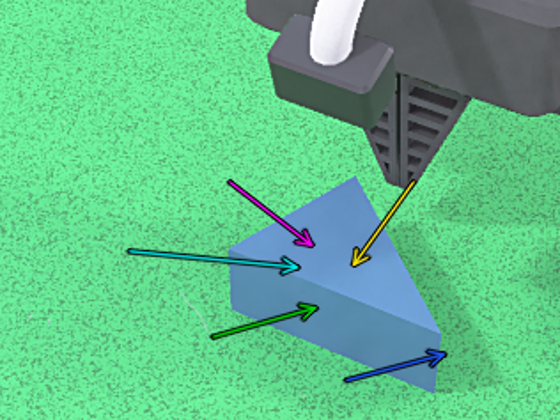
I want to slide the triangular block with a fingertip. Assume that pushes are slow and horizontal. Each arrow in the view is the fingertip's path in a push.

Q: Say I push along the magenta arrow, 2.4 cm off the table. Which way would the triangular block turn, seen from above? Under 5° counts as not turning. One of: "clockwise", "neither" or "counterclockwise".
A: neither

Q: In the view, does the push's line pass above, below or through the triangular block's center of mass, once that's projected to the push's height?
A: Through it

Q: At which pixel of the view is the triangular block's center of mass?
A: (339, 280)

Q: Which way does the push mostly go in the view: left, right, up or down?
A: right

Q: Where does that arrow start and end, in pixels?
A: From (229, 182) to (311, 245)
